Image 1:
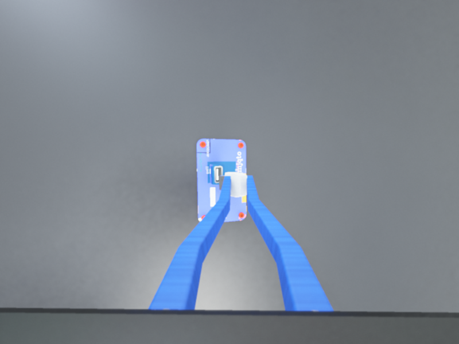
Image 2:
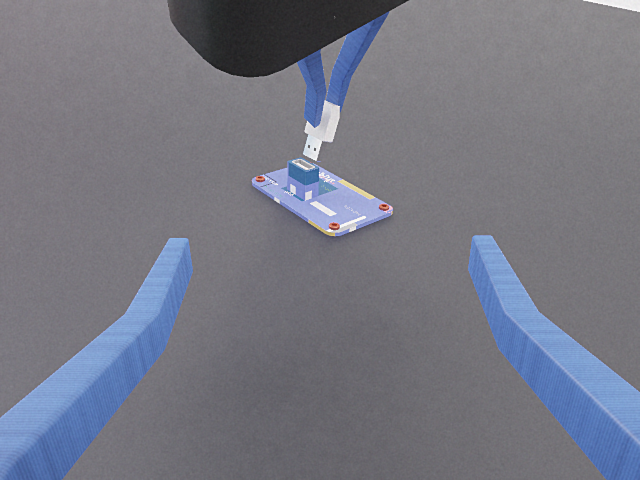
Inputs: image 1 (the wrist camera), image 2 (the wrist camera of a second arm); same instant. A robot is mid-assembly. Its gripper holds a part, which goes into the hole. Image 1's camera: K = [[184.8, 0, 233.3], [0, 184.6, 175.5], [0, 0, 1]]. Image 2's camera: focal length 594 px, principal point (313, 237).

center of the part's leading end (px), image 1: (221, 182)
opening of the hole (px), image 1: (218, 174)
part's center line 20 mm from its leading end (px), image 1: (234, 184)
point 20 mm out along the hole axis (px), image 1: (223, 175)
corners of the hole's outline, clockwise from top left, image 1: (215, 167), (221, 167), (221, 181), (215, 181)
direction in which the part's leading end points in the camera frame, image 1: [-0.55, -0.03, 0.84]
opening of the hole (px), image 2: (303, 164)
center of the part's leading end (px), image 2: (312, 157)
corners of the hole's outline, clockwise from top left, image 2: (293, 161), (300, 159), (313, 167), (306, 169)
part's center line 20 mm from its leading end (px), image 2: (321, 123)
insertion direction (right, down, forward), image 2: [-0.04, 0.85, 0.52]
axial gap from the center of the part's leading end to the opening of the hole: 6.1 mm
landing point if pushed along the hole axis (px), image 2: (311, 167)
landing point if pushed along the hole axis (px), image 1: (219, 182)
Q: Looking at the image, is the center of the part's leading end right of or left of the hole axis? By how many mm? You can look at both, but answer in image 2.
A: 4.9 mm right
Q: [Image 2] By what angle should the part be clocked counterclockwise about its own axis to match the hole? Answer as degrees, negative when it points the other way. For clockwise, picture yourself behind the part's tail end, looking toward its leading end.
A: 0
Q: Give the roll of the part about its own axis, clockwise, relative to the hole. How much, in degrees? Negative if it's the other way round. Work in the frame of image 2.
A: 0
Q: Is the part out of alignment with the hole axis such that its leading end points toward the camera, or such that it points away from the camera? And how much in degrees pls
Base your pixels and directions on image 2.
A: 12 degrees toward
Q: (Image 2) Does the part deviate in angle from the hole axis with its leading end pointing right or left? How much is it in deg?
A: 14 degrees left
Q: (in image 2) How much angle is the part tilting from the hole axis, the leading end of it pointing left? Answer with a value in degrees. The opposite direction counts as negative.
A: 14
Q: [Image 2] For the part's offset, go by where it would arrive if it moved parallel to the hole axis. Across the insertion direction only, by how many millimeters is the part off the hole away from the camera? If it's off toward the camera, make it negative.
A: -4.5 mm
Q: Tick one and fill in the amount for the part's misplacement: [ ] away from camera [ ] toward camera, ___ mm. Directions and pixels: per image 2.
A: Toward camera, 4.5 mm
